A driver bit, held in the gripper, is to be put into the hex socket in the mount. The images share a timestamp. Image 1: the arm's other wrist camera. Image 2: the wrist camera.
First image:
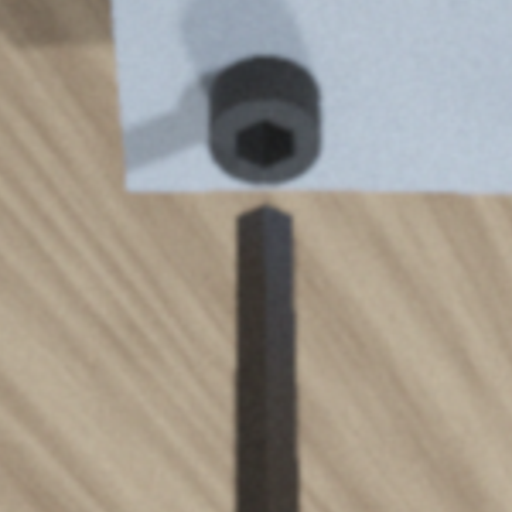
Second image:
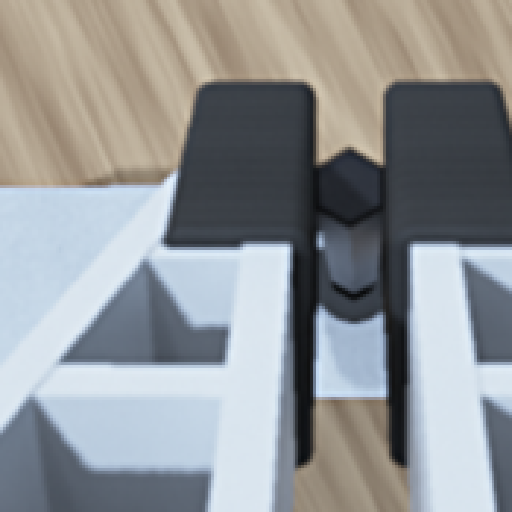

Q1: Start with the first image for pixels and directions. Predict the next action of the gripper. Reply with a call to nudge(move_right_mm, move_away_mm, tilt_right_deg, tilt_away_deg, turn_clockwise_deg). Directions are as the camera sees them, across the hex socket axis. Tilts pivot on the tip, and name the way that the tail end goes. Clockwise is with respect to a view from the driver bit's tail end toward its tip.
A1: nudge(0.0, 0.0, 0, 0, 0)

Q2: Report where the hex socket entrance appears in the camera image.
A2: (265, 144)

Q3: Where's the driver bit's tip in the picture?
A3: (264, 224)

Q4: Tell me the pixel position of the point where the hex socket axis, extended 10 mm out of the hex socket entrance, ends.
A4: (265, 213)

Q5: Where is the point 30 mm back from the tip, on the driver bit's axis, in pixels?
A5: (266, 480)

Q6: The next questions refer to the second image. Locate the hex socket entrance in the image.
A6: (354, 276)

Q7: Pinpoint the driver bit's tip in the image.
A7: (354, 268)

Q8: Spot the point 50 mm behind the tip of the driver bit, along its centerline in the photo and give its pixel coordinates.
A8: (351, 217)

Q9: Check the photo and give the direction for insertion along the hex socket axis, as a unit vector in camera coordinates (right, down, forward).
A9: [-0.02, 0.12, 0.99]

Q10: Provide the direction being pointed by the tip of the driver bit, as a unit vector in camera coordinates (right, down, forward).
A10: [-0.01, 0.12, 0.99]

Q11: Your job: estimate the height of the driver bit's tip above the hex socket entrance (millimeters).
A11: 11.5 mm

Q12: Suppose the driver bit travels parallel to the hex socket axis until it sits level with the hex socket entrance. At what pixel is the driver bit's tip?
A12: (354, 276)

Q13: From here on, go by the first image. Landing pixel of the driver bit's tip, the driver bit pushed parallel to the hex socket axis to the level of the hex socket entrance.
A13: (265, 144)
